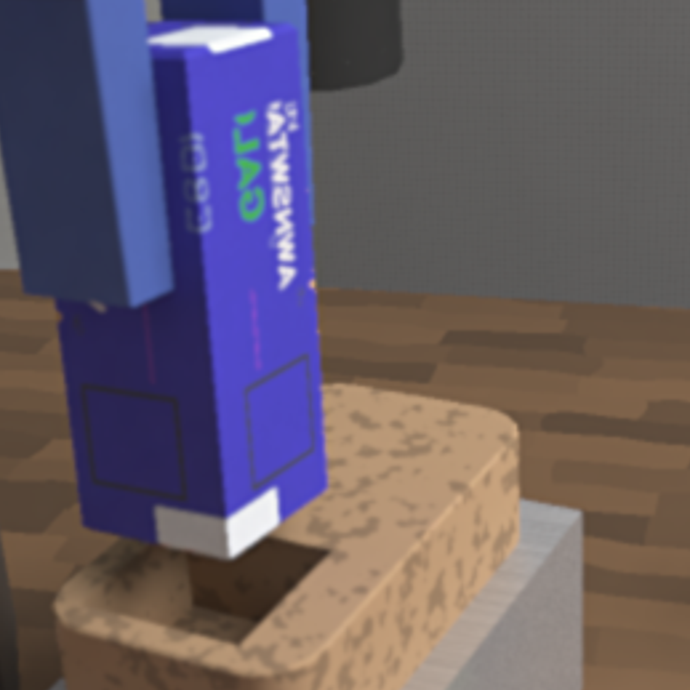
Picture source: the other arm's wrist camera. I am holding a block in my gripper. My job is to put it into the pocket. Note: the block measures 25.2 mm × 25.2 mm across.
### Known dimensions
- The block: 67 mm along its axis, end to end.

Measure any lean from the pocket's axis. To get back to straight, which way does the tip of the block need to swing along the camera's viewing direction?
Away from the camera
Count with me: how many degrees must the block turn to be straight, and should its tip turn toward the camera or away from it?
6 degrees, away from the camera.
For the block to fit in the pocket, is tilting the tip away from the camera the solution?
Yes
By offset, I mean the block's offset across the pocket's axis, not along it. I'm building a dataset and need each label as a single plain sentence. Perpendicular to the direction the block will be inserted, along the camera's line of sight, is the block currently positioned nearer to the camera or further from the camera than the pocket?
It is positioned further from the camera.
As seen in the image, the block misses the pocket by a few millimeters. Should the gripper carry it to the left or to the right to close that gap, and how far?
To the left, 1.0 mm
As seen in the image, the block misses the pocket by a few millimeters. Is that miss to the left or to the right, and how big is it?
To the right, 1.0 mm
